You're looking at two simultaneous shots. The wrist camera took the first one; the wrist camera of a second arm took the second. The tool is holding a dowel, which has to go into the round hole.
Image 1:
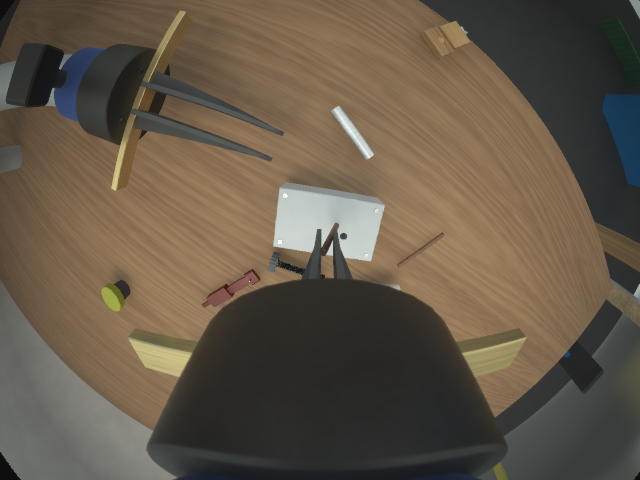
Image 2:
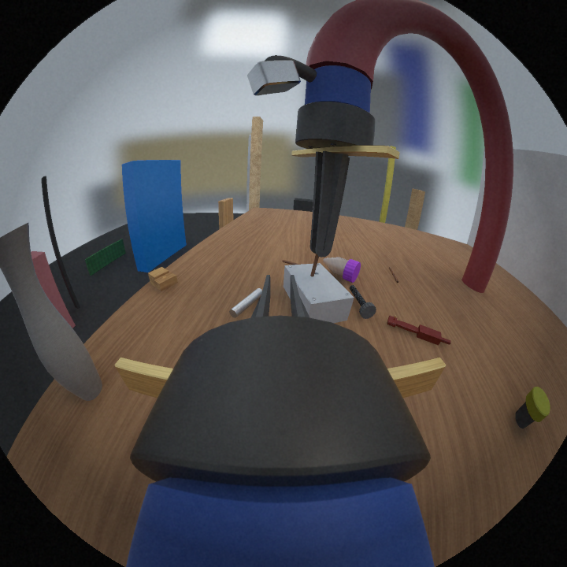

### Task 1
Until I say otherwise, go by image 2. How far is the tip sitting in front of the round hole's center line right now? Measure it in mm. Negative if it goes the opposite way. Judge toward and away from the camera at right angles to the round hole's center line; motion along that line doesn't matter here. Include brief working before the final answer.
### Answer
Image 2: tip at [312, 276], round hole at [316, 273]
Image 1: tip at [336, 225], round hole at [343, 236]
Let g be the gap along the axis, d the offset away from image 2's camera, and s the offset to the right in image 2
s ≈ -4.3 mm
In image 2 it looks -3.9 mm out along the axis: 0.9 g + 0.44 d = -3.9
In image 1 it looks -3.6 mm across the axis (right is positive): 0.66 d - 0.75 s = -3.6
Solving: g = 0.7 mm, d = -10.3 mm
Answer: +10.3
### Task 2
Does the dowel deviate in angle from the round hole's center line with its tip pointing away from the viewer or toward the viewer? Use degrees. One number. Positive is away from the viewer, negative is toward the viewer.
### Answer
+9
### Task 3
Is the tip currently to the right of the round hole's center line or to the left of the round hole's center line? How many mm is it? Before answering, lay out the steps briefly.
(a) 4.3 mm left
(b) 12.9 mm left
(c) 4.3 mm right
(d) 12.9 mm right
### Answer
Tip at [312, 276], round hole at [316, 273]
Gap along the axis ≈ 0.9 mm
Pushed straight in, it lands at [311, 276]
Its miss has a component of 3.7 px to the left
Scale that way ≈ 0.86 px/mm
Offset = 3.7 / 0.86 = 4.3 mm
Answer: a
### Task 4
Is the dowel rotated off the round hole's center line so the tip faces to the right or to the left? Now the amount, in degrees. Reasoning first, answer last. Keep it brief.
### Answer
Tip at [312, 276]
20 mm back along its center line: [315, 261]
If it were straight, that would be at [314, 260]
The difference has a component of 1.7 px to the right
At about 0.92 px/mm, that's 1.7 / 0.92 = 1.8 mm
Its rear end leans asin(1.8 / 20) = 5° that way, so its tip points to the left
Answer: Left, 5°
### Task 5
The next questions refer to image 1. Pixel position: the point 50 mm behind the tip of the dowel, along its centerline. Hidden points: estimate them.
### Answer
[325, 248]
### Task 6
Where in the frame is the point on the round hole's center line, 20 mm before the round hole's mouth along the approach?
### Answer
[345, 246]
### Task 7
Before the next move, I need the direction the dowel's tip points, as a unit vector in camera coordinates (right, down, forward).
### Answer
[0.17, -0.32, 0.93]
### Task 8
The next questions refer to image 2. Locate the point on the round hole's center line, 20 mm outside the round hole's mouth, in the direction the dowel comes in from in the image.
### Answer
[318, 257]
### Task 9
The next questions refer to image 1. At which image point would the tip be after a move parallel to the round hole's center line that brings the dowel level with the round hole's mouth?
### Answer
[336, 224]
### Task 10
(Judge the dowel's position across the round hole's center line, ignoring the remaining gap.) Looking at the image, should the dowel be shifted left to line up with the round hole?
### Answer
No
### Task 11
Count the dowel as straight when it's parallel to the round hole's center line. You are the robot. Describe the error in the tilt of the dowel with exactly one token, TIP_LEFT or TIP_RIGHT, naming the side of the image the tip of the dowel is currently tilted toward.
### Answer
TIP_RIGHT
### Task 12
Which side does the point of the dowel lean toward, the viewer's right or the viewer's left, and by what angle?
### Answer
The viewer's right, 10°
